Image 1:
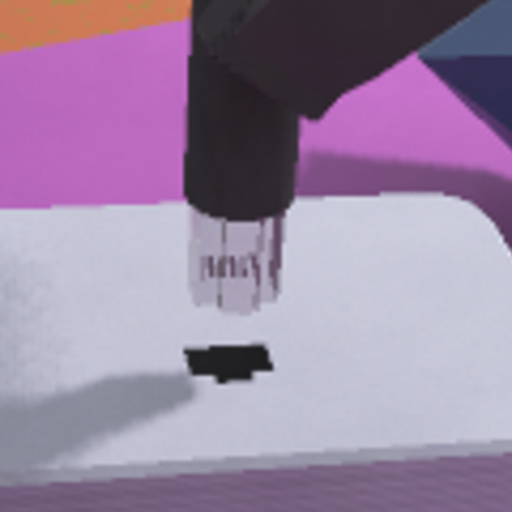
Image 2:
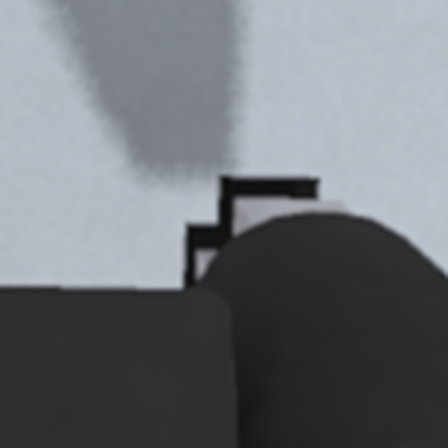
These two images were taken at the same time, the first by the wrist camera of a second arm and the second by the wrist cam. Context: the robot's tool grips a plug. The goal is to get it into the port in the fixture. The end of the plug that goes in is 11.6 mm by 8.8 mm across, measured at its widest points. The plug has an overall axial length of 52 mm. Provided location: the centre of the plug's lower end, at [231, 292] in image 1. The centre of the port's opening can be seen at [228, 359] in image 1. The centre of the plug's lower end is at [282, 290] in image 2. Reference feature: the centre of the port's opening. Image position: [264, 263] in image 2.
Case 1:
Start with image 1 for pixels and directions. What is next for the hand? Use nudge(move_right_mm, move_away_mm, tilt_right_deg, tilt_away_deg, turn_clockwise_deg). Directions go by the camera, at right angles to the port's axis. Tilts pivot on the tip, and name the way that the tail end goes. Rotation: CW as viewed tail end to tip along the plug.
nudge(0.1, 0.0, 0, 0, 0)
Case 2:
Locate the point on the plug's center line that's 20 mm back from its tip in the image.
[240, 163]
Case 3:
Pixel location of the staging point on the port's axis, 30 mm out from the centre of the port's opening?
[239, 171]
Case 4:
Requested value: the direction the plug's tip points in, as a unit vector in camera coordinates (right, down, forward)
[-0.05, 0.84, 0.55]
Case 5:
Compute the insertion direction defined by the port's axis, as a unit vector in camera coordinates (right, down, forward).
[-0.04, 0.83, 0.55]
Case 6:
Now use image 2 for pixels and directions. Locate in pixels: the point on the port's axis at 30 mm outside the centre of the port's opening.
[321, 356]
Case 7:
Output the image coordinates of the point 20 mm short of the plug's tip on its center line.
[325, 361]
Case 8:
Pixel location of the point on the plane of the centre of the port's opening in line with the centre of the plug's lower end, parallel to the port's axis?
[264, 261]
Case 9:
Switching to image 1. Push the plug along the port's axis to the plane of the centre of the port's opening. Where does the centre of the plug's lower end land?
[227, 359]
